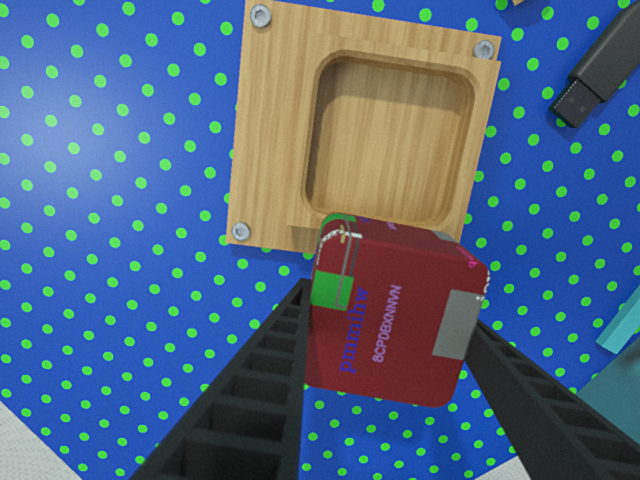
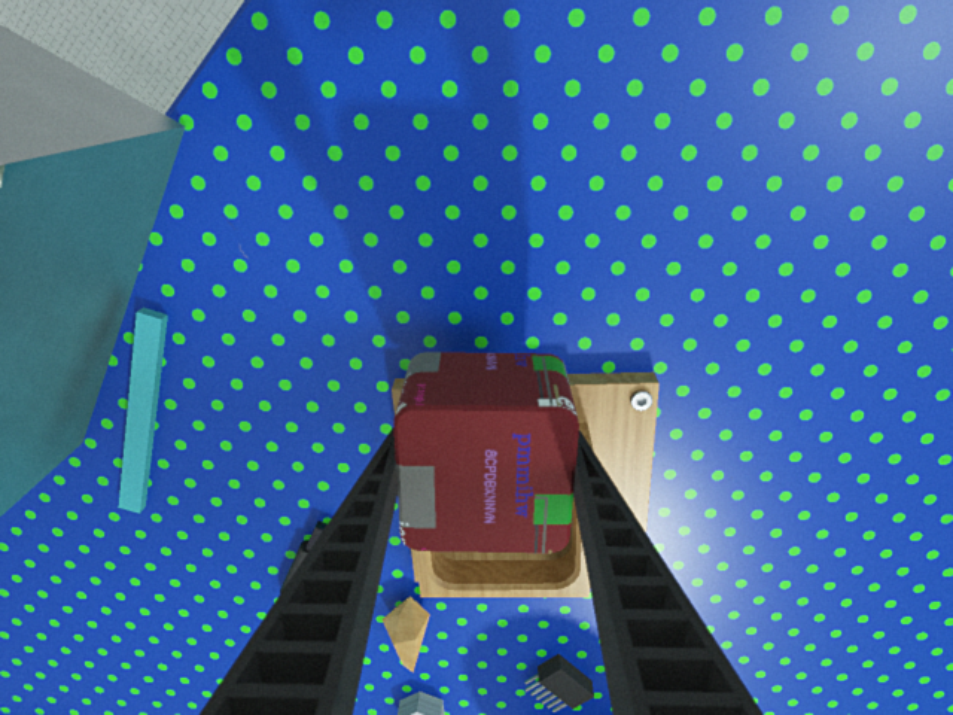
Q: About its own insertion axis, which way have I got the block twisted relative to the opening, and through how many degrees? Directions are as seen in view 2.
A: Clockwise, through 3 degrees.

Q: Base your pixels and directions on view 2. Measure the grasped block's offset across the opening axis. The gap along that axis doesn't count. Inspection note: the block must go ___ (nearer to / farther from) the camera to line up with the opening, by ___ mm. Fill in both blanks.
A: Farther from, 43.9 mm

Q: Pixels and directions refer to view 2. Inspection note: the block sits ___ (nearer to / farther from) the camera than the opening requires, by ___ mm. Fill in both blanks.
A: Nearer to, 43.9 mm

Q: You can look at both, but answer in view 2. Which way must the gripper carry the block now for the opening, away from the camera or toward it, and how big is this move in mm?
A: Away from the camera, 43.9 mm.

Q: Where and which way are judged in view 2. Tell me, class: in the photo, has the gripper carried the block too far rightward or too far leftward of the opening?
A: It has carried it too far leftward.

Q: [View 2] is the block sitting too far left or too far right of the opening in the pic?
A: too far left

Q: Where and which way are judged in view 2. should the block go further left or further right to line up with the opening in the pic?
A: further right

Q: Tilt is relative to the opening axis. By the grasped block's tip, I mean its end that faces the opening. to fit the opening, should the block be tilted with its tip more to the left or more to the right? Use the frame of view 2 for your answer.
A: right

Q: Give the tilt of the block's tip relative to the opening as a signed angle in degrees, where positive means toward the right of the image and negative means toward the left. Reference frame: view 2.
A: -2°
